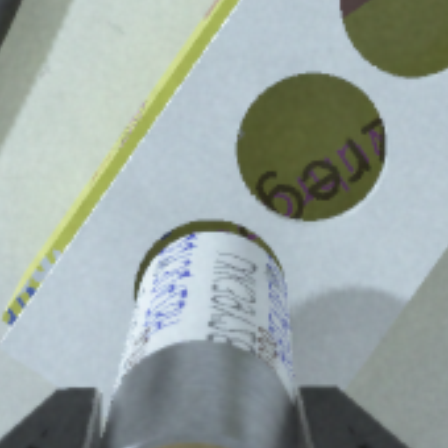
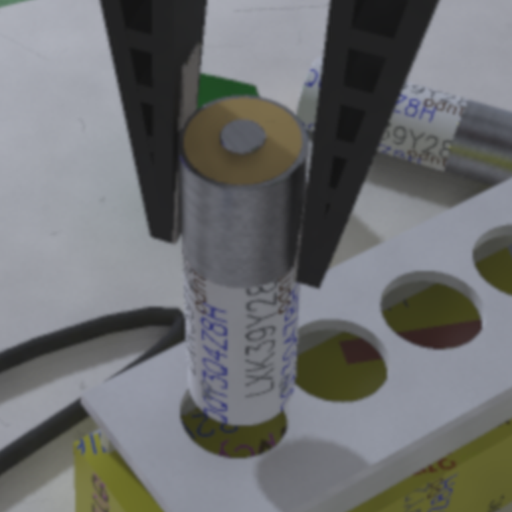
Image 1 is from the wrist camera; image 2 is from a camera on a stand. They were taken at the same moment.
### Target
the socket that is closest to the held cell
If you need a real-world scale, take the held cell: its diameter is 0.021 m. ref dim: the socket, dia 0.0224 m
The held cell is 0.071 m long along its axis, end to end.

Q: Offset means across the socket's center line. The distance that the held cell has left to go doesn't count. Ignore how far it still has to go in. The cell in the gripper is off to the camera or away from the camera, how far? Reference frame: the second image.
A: Away from the camera, 0.9 mm.
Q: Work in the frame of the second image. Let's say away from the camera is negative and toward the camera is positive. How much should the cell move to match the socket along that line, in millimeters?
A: +0.9 mm
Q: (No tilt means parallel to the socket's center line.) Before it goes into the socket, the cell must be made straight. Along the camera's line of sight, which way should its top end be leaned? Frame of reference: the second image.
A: Away from the camera
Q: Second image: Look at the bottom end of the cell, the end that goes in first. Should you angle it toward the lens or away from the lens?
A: toward
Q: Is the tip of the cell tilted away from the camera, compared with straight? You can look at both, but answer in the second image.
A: Yes
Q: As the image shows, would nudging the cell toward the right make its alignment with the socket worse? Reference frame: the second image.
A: Yes
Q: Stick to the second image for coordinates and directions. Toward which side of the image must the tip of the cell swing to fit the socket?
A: Left
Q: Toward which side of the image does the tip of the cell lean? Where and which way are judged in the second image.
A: Right
